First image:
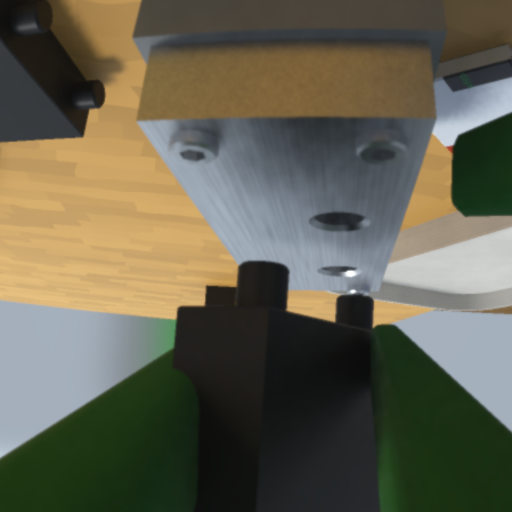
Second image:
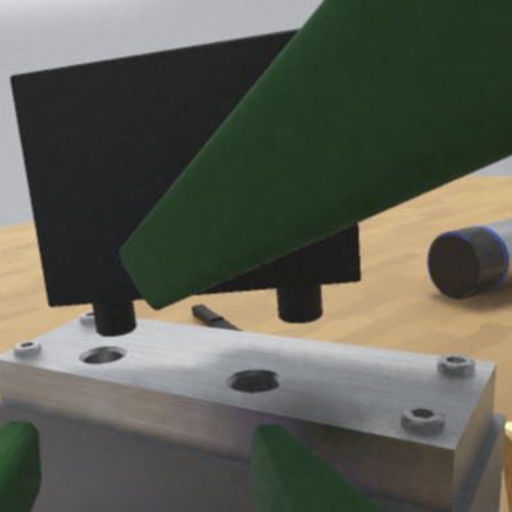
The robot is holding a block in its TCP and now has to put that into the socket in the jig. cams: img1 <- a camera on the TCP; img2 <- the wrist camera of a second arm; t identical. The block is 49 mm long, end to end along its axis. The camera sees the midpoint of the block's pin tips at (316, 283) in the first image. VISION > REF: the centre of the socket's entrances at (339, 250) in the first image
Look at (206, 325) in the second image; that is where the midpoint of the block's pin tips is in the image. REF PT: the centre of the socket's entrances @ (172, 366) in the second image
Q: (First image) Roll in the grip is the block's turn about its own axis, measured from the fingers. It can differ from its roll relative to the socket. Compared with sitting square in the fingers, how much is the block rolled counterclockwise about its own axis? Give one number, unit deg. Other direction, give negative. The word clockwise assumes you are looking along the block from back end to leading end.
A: 25
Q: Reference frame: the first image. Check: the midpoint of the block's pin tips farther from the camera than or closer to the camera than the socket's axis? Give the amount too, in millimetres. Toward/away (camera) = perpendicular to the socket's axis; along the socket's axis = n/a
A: closer, 6 mm
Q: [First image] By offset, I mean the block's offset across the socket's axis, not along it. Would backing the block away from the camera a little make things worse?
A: No
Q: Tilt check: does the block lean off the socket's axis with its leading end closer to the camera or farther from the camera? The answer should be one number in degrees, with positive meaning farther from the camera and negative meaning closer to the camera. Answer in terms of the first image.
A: -3
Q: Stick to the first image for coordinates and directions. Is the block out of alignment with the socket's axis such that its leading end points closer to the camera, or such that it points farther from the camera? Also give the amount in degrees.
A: closer, 3 degrees
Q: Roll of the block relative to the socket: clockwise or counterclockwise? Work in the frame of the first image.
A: counterclockwise
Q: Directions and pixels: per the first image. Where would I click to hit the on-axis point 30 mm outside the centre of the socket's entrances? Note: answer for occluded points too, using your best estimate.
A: (336, 405)
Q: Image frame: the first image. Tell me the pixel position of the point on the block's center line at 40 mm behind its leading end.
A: (303, 500)
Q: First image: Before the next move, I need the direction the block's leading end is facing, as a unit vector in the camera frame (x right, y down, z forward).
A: [0.06, -0.97, 0.24]
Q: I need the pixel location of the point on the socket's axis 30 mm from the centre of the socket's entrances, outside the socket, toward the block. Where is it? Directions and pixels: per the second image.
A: (157, 213)
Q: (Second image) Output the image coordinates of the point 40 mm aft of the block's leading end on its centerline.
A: (182, 107)
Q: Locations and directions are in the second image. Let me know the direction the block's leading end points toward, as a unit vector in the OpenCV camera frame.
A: [0.13, 0.96, 0.25]
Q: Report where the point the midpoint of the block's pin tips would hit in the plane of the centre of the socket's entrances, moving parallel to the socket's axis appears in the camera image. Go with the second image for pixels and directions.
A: (209, 363)
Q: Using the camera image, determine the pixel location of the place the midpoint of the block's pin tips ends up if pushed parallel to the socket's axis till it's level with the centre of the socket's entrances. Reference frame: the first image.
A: (317, 242)
